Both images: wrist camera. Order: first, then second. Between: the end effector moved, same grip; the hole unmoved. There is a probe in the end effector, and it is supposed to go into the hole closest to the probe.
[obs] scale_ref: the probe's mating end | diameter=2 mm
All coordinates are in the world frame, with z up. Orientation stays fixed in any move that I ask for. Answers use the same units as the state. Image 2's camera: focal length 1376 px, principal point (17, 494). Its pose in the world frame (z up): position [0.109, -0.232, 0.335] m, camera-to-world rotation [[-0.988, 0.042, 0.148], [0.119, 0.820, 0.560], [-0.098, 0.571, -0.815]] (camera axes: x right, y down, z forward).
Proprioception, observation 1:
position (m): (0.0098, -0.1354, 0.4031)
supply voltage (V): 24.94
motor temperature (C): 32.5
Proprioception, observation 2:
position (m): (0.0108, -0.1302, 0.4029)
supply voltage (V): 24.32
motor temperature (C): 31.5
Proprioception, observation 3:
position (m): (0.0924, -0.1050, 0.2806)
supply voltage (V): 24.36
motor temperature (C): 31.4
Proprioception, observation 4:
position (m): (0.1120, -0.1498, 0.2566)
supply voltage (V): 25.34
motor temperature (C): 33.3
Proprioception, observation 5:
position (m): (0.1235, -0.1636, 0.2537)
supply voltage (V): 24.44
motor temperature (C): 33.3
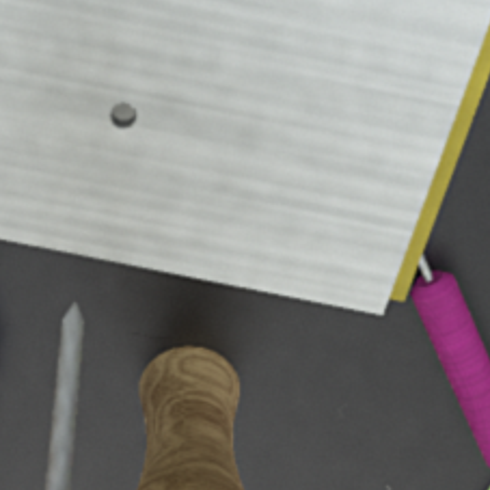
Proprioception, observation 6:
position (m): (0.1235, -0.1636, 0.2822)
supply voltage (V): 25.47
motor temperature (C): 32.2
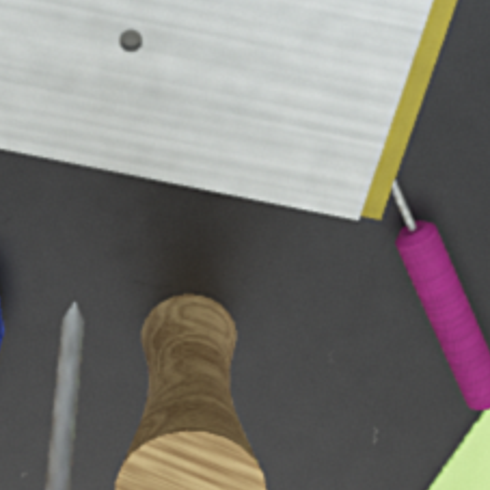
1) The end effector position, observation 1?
(0.0098, -0.1354, 0.4031)

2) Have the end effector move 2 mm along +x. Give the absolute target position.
(0.1255, -0.1636, 0.2822)
